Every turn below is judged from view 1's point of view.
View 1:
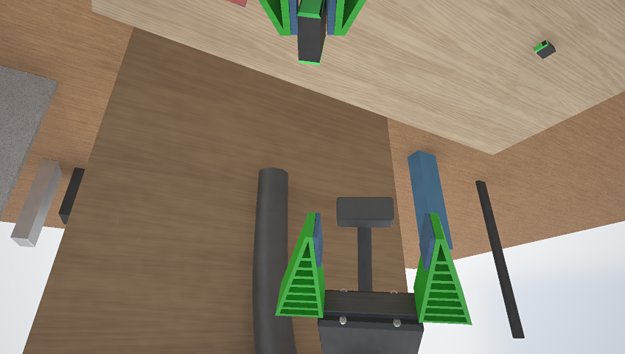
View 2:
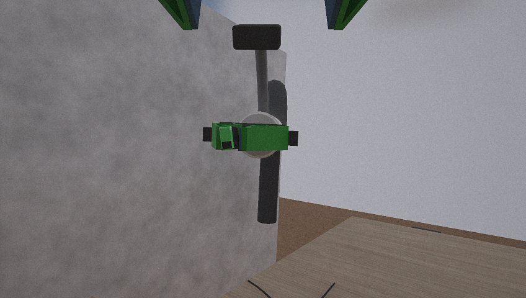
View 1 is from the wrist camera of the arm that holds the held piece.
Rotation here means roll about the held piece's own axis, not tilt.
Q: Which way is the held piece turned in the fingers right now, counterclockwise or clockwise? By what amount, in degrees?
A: Clockwise, 10°
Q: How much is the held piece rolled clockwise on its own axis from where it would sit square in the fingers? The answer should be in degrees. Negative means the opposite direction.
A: +10
